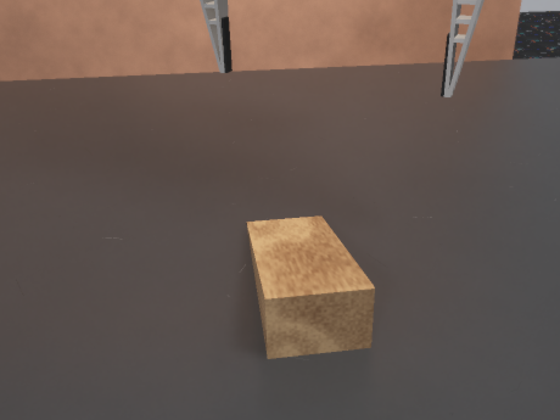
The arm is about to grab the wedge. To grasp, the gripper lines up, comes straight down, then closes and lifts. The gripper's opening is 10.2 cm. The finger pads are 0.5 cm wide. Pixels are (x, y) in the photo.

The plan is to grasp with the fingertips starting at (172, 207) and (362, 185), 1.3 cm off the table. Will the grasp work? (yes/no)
no
